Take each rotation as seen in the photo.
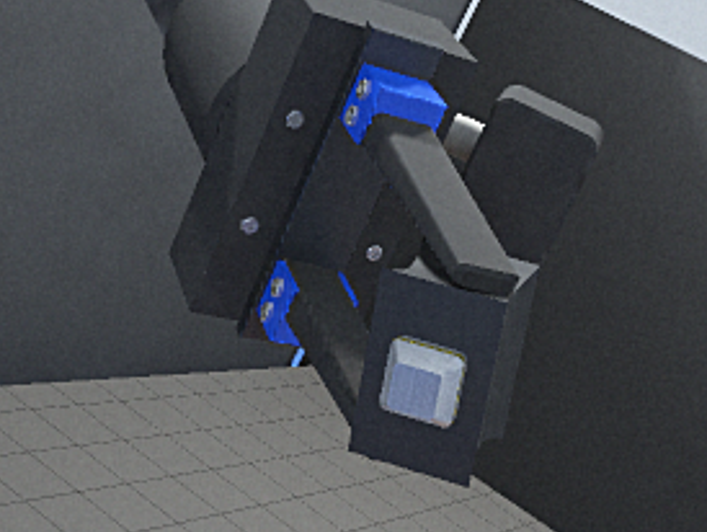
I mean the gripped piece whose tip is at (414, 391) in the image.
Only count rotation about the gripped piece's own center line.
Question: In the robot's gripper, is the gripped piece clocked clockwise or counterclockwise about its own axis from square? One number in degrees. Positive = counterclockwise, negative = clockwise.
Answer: 13
